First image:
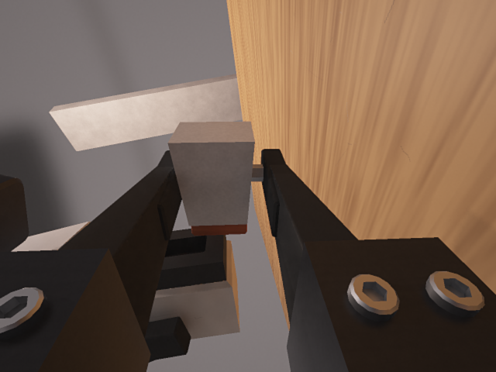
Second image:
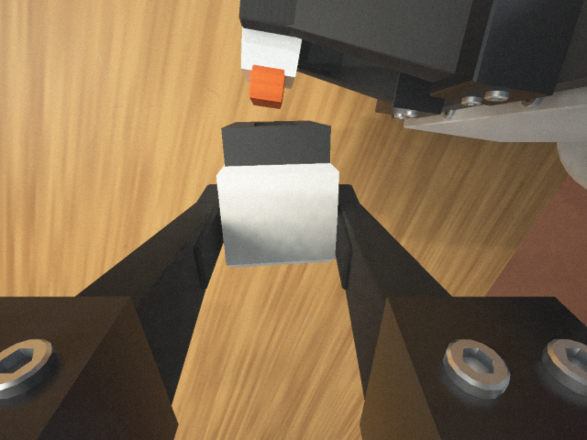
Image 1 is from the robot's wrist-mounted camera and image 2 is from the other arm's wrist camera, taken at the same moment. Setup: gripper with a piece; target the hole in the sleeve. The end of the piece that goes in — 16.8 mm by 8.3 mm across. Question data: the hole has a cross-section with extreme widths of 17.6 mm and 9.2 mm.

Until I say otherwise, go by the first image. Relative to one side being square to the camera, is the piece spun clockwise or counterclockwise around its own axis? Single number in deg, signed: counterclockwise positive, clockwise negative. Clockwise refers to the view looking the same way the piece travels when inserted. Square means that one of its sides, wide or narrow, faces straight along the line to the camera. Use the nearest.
-5
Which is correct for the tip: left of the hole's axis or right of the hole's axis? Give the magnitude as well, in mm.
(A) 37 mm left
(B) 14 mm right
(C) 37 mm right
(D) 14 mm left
B
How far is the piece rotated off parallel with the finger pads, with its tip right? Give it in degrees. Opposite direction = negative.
0
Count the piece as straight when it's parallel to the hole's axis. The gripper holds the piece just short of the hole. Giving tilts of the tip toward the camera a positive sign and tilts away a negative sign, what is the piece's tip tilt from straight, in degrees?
-10°
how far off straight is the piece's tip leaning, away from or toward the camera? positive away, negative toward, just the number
+10°
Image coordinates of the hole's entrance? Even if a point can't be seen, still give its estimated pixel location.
(178,246)
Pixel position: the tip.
(220,226)
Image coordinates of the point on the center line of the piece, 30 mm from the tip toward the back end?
(214,137)
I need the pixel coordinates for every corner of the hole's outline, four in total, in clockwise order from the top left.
(154,241), (207,234), (205,251), (146,259)
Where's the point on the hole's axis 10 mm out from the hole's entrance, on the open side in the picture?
(171,219)
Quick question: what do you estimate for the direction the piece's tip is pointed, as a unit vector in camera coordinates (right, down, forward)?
[-0.01, 0.85, 0.52]
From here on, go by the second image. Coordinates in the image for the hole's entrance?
(274,123)
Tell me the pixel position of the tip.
(266,103)
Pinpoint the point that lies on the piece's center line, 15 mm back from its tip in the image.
(272,42)
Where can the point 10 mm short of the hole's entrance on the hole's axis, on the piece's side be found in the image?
(272,75)
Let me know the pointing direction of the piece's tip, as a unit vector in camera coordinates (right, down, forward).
[-0.13, 0.96, 0.24]
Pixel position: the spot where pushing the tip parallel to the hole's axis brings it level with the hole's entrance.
(267,121)
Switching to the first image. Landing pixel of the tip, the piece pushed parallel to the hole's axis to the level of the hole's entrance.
(222,238)
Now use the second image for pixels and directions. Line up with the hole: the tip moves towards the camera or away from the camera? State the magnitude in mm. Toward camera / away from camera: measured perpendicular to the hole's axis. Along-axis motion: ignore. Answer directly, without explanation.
Towards, 14 mm
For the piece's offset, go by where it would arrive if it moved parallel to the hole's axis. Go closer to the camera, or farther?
Closer.
